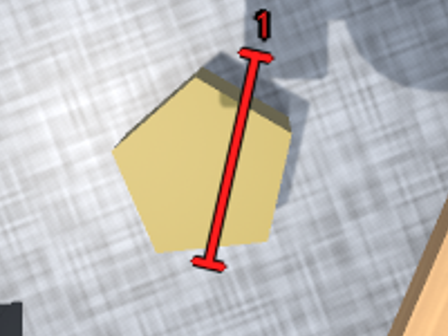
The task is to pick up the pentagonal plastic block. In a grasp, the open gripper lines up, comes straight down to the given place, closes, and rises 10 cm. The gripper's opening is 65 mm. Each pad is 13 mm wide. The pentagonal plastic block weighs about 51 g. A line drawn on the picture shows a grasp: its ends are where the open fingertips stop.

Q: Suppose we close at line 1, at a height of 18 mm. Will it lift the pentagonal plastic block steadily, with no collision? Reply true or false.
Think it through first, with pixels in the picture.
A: Open fingertips: (208, 263) and (255, 55)
Way in: clear.
The fingers overlap it by 14 mm from their tips.
Width at the pads: 45 mm
Once gripped, the pads press on it about 20° from head-on.
Weight: about 51 g
Center of mass: (207, 160), 7 mm horizontally from the middle of where it's gripped
The pads can hold that.
Answer: true
